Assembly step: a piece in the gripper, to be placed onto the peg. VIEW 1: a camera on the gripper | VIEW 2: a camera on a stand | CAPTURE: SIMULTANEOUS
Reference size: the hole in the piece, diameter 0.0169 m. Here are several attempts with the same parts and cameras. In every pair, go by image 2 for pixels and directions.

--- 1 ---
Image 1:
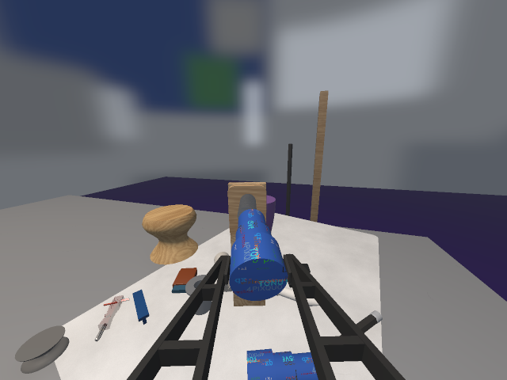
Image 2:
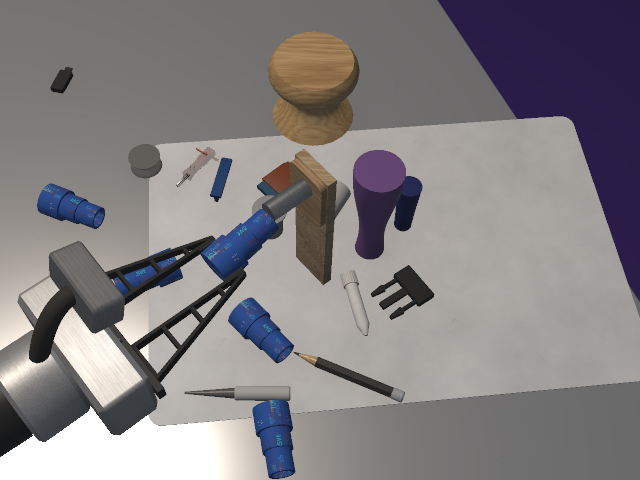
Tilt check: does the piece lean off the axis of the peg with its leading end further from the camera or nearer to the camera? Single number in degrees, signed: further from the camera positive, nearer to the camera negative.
-6
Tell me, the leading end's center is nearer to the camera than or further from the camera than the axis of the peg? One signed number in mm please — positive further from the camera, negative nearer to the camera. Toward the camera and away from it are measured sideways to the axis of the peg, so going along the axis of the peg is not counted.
1.3
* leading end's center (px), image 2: (269, 219)

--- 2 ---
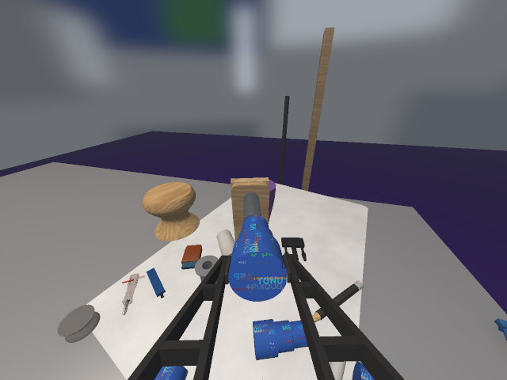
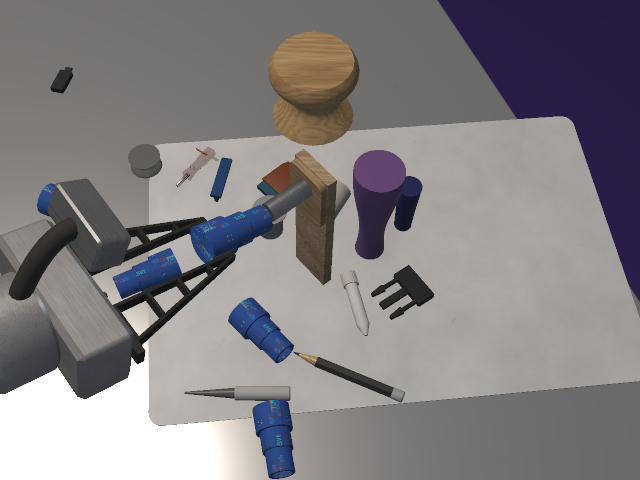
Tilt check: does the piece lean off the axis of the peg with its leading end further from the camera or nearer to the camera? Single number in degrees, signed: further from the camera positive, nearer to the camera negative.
12
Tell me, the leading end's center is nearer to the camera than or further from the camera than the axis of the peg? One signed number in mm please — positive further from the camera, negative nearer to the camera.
-0.1
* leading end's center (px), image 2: (264, 218)

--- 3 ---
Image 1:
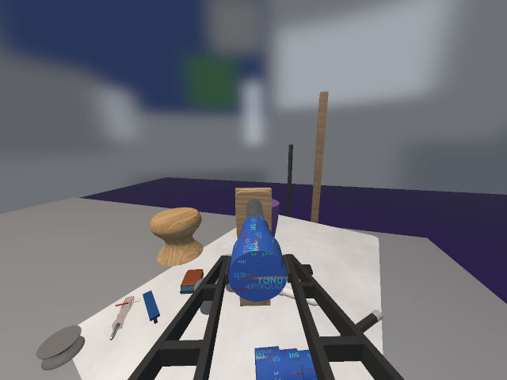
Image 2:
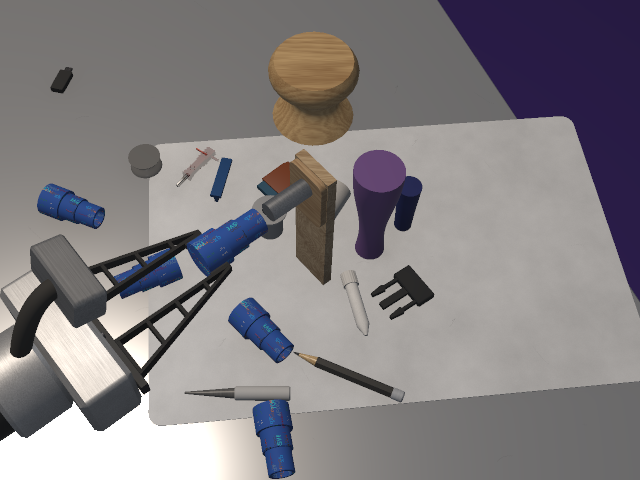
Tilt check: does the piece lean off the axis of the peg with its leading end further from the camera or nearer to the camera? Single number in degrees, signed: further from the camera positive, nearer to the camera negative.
1
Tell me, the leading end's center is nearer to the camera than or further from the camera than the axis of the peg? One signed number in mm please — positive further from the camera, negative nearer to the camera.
2.1
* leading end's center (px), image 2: (259, 220)

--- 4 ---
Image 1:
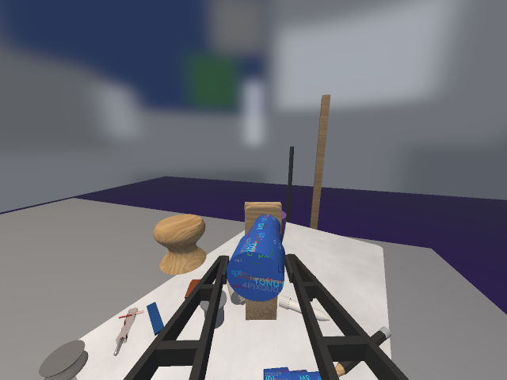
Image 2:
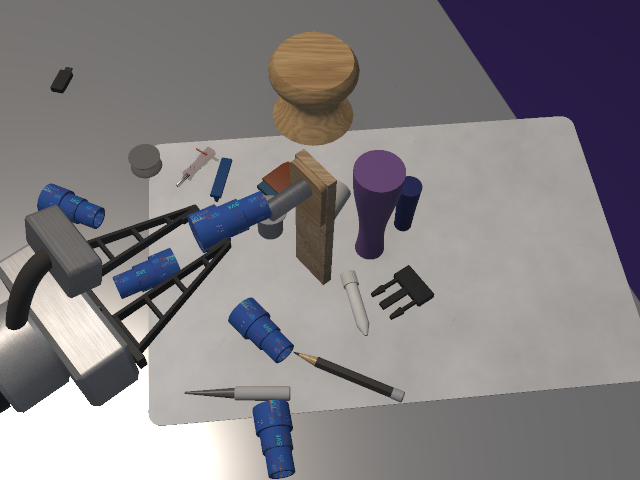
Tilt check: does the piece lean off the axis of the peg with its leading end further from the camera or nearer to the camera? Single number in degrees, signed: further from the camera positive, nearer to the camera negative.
-7
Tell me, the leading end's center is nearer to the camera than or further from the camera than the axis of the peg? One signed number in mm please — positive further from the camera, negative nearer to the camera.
-12.1
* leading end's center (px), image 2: (265, 204)

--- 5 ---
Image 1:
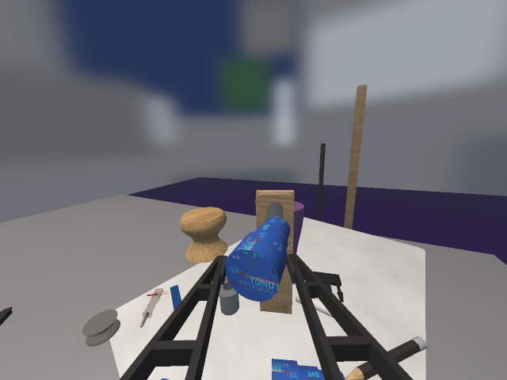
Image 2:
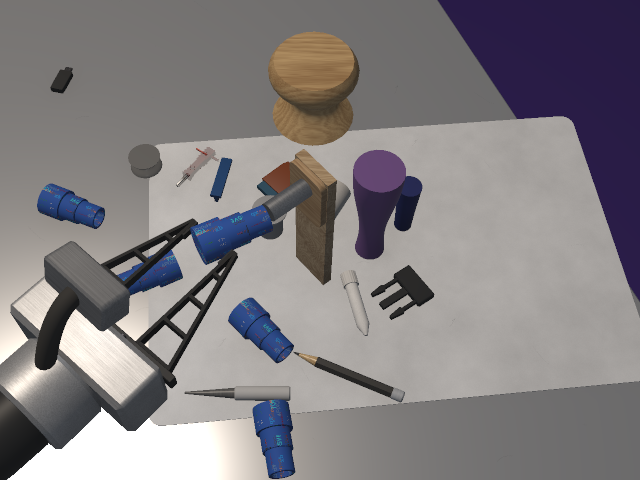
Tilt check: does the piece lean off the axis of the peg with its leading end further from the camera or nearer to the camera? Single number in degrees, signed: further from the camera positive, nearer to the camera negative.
-6
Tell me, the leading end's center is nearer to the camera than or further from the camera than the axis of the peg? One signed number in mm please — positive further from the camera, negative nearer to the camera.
-0.4
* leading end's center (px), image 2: (267, 218)

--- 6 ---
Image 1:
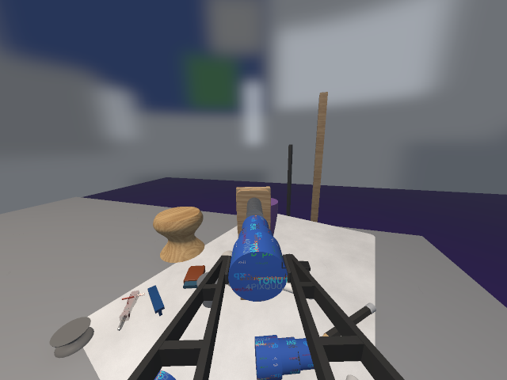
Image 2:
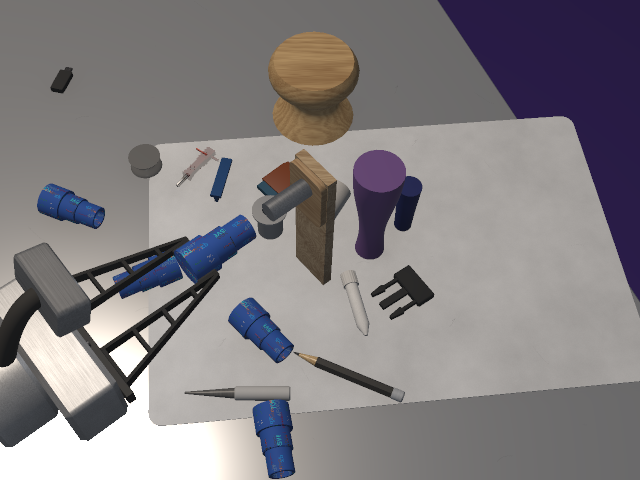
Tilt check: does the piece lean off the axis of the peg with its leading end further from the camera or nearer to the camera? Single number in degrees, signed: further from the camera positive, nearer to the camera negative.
0
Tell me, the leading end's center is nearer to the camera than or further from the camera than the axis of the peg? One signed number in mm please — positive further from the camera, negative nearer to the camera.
0.0
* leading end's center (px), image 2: (247, 226)
